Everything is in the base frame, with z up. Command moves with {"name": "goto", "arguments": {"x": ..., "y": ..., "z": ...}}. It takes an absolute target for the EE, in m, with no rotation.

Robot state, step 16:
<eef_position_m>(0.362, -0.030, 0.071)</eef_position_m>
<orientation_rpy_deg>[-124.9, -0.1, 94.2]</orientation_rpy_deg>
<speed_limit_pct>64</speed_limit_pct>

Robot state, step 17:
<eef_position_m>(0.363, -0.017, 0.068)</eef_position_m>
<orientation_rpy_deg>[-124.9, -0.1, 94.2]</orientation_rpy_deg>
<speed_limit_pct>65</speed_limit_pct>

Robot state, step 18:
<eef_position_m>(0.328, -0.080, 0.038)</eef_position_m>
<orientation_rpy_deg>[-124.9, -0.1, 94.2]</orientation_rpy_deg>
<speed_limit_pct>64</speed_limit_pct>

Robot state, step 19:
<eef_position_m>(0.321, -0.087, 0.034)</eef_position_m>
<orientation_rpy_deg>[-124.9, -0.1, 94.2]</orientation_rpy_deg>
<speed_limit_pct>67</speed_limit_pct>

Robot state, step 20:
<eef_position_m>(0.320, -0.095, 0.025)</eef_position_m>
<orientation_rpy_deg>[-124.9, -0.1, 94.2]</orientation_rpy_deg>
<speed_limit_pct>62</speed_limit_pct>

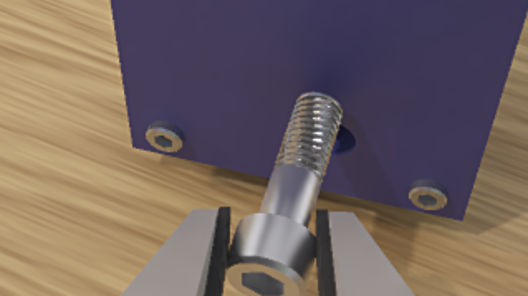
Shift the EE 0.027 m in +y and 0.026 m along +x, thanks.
{"name": "goto", "arguments": {"x": 0.346, "y": -0.068, "z": 0.025}}
